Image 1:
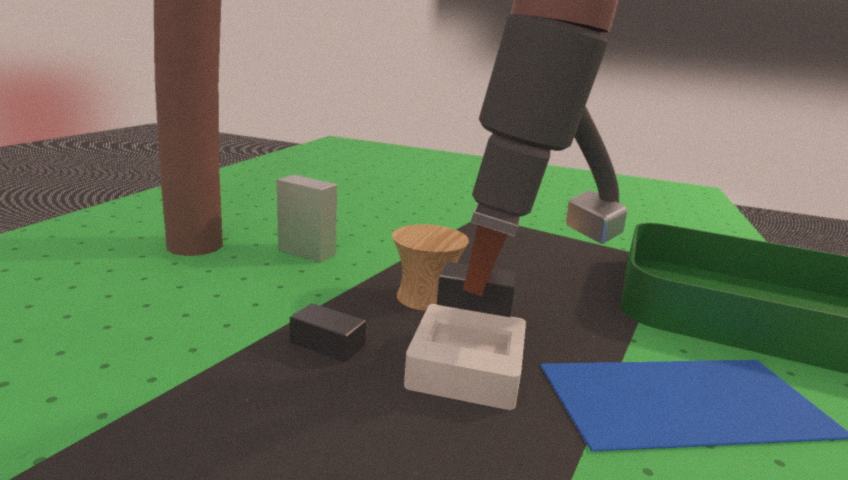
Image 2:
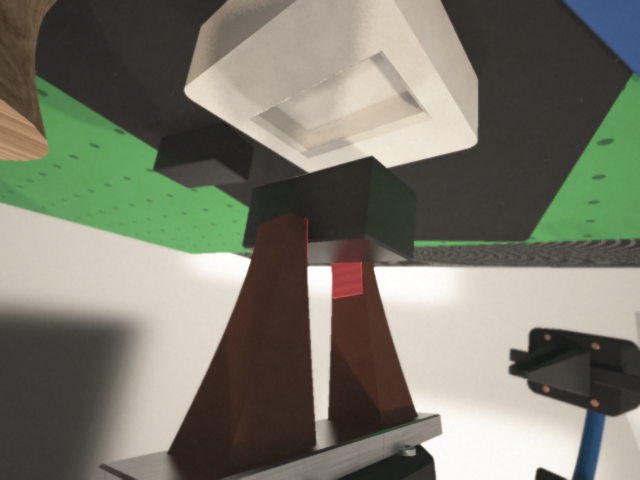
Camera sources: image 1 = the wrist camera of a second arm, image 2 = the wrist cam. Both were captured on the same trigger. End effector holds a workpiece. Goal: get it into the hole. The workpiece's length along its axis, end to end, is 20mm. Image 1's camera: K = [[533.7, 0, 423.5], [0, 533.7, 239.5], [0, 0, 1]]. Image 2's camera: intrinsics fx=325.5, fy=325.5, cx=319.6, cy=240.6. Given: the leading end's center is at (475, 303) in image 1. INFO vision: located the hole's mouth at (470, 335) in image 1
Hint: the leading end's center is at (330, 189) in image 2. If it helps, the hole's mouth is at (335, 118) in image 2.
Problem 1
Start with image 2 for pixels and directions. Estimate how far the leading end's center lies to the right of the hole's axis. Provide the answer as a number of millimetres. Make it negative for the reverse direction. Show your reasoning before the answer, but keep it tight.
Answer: Leading end at (330, 189), hole at (335, 118)
Gap along the axis ≈ 23.9 mm
Pushed straight in, it lands at (338, 119)
Its miss has a component of 3.7 px right
Scale that way ≈ 3.14 px/mm
Offset = 3.7 / 3.14 = 1.2 mm
Final answer: 1.2

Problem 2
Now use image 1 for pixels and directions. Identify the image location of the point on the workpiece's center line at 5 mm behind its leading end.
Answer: (476, 295)

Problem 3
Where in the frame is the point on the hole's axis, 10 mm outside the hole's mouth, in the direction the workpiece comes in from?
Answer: (472, 322)

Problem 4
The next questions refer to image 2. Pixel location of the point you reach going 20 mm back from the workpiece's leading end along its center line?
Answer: (321, 253)

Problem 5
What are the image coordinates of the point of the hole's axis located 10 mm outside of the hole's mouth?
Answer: (331, 146)

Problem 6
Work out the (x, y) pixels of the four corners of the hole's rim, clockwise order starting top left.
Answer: (256, 119), (378, 59), (423, 117), (308, 155)

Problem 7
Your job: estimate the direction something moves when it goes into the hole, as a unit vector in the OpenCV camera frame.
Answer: [0.12, -0.96, 0.24]

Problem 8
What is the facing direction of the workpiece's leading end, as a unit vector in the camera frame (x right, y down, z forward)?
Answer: [0.12, -0.96, 0.24]

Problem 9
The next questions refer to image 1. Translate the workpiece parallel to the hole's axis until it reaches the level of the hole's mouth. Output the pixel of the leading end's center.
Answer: (471, 336)
